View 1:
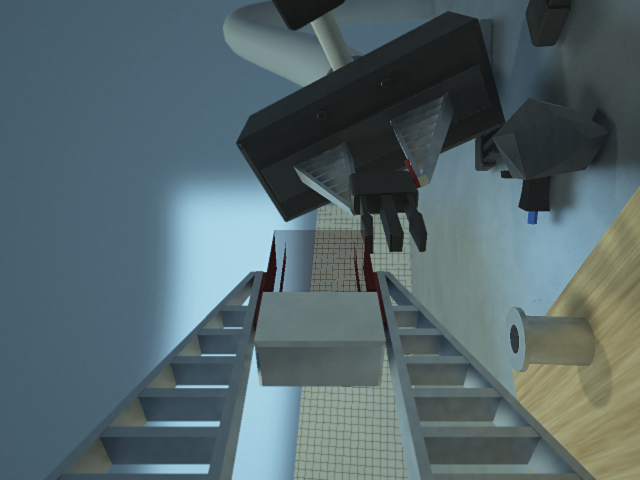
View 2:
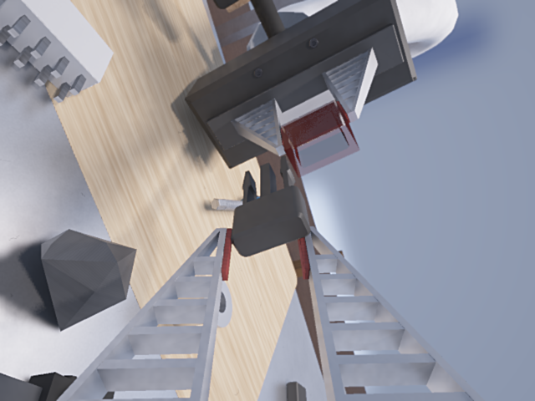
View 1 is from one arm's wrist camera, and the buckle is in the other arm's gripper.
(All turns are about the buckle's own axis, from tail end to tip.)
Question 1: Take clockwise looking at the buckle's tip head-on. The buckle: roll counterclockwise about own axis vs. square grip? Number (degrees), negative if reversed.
-24
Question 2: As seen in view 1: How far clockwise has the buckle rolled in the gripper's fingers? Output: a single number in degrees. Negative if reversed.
24
